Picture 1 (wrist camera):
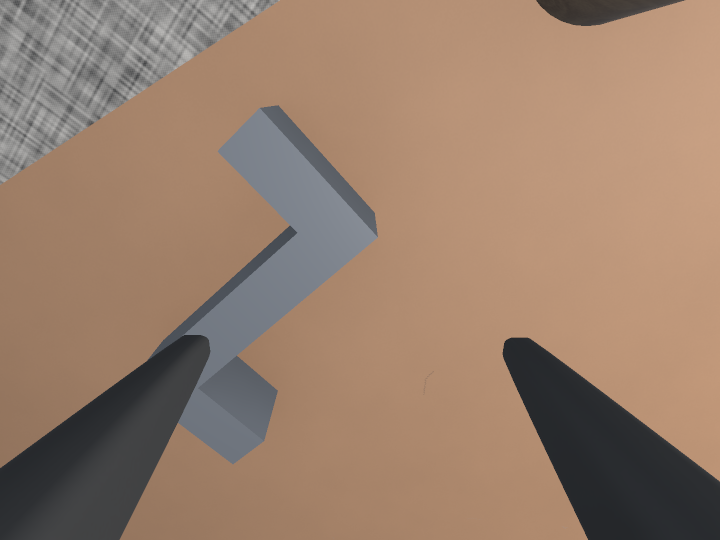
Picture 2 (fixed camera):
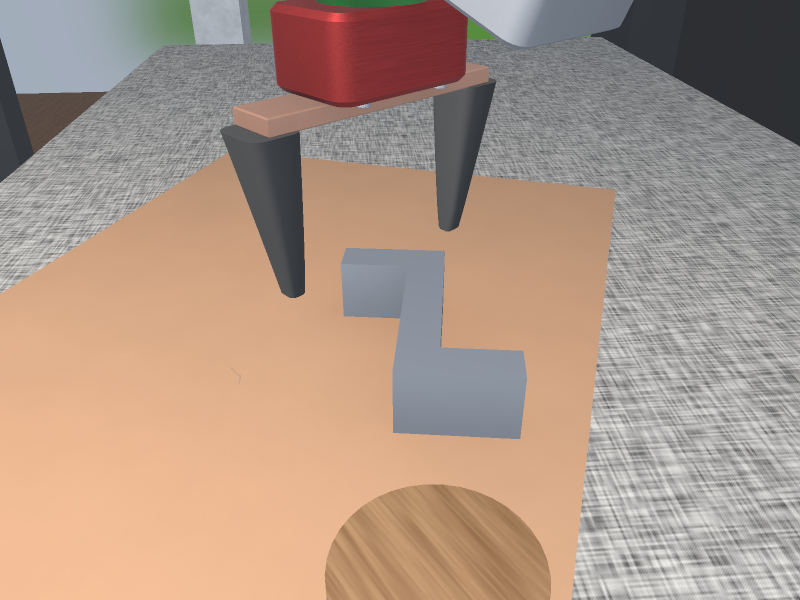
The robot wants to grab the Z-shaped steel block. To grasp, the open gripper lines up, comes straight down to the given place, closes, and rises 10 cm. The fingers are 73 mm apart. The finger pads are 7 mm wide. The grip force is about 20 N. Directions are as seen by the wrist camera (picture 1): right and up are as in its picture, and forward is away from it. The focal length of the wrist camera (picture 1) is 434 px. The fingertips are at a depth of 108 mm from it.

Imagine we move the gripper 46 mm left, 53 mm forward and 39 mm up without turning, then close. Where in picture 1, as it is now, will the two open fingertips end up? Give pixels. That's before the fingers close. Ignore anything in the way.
(133, 214) and (331, 216)

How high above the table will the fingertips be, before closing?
12 mm

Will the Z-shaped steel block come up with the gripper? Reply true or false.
false
